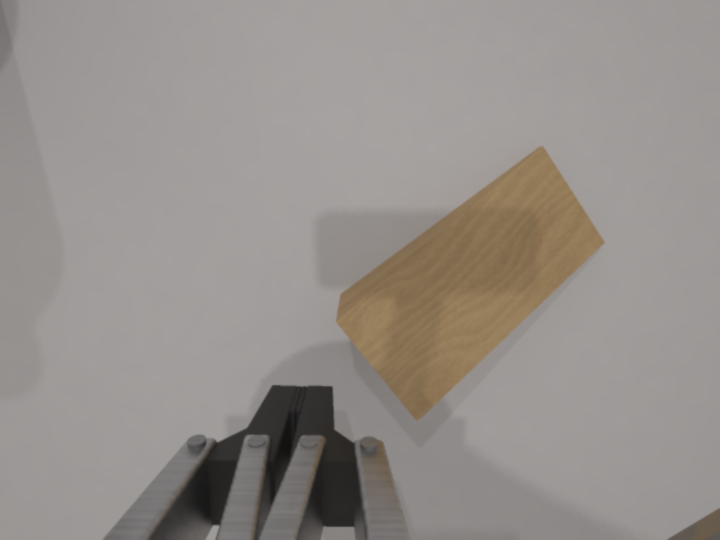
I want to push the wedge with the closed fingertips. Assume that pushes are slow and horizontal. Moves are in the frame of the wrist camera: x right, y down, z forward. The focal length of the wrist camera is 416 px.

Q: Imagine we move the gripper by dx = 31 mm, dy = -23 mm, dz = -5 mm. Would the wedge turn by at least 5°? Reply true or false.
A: false

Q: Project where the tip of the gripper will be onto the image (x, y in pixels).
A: (394, 345)

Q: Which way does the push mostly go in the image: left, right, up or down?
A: right

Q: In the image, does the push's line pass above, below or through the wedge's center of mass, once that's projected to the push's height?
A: Through it

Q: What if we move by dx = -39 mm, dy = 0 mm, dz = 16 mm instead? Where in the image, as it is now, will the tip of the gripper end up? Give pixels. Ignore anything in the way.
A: (206, 396)

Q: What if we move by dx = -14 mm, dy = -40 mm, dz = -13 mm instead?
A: (250, 297)

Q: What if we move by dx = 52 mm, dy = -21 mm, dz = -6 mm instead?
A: (459, 352)

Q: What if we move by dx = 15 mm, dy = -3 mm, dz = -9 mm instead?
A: (347, 411)

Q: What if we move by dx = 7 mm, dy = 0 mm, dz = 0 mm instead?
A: (323, 411)

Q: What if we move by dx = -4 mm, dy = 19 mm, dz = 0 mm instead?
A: (292, 468)
